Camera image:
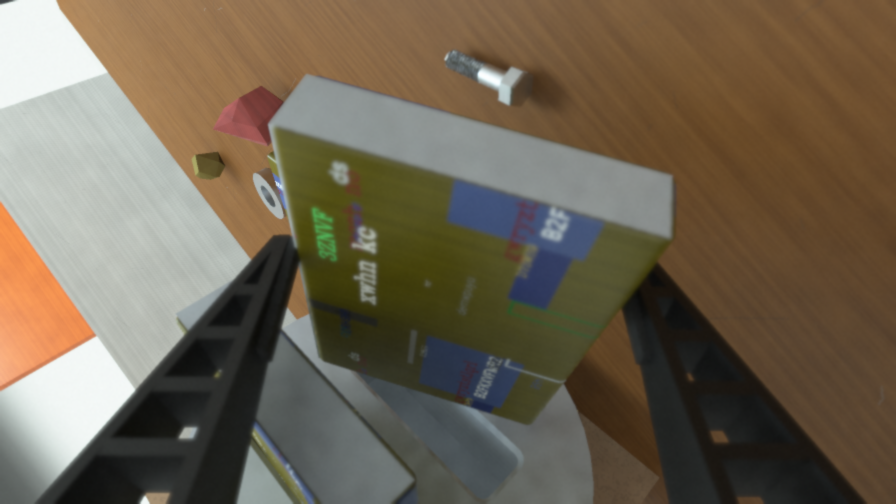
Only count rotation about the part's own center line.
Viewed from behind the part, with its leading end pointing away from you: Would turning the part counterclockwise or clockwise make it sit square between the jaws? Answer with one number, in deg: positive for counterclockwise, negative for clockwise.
15
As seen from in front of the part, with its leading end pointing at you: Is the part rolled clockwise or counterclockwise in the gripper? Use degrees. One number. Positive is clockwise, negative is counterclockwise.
-15
